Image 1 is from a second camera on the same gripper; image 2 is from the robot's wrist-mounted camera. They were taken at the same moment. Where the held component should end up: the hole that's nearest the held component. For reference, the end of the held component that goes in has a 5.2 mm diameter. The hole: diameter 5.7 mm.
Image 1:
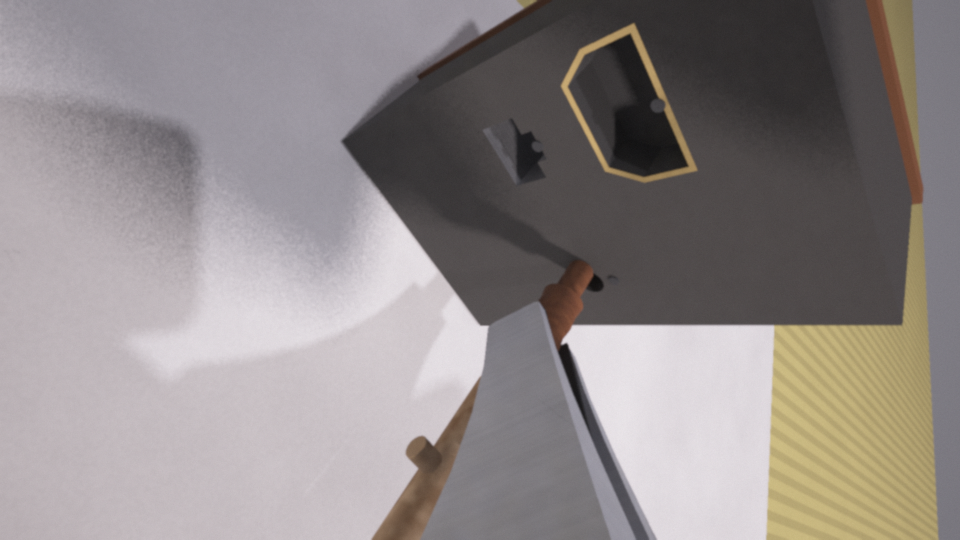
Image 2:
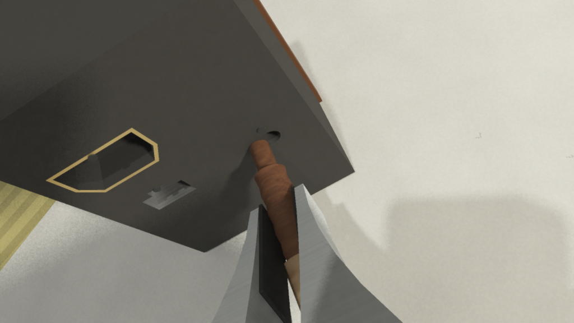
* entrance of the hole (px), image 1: (590, 281)
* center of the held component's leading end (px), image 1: (581, 269)
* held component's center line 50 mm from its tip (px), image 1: (443, 492)
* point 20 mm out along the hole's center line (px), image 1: (547, 355)
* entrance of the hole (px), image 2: (270, 138)
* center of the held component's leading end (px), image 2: (258, 145)
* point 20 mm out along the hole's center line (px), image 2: (298, 204)
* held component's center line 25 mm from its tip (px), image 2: (293, 231)
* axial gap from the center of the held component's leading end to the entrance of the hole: 0.1 mm
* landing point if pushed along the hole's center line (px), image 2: (258, 145)
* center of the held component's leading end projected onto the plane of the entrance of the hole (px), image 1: (581, 268)

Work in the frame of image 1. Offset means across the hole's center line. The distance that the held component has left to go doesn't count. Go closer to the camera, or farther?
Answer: Farther.

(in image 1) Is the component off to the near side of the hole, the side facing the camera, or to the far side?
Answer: near

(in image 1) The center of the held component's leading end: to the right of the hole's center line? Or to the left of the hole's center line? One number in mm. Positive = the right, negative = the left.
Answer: -2.8

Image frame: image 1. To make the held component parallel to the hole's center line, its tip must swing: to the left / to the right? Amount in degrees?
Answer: 0°

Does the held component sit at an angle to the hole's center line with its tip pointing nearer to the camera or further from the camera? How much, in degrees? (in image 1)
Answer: 0°
